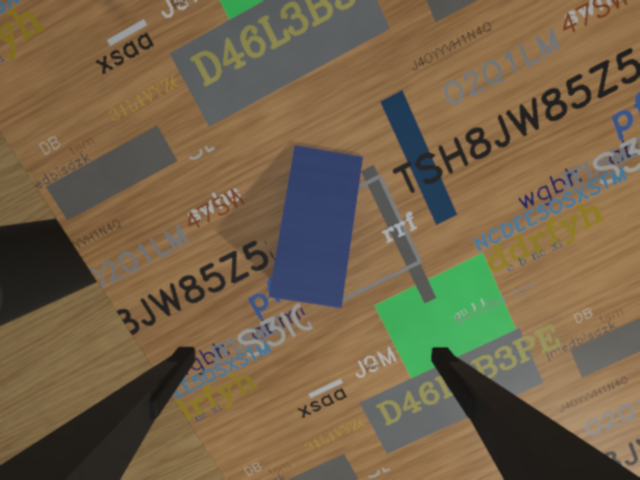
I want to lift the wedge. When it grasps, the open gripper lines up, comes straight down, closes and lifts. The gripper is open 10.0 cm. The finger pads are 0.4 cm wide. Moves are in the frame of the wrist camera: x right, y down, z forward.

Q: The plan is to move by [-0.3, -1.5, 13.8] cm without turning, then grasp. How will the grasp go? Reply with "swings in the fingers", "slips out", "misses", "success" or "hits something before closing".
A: success

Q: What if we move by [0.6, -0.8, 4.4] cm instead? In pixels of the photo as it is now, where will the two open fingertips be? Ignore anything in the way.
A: [236, 312] and [416, 313]

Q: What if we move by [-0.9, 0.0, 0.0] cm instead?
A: [175, 353] and [410, 354]

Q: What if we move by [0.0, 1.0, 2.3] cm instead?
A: [213, 357] and [415, 358]

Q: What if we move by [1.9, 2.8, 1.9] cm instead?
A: [249, 398] and [456, 397]
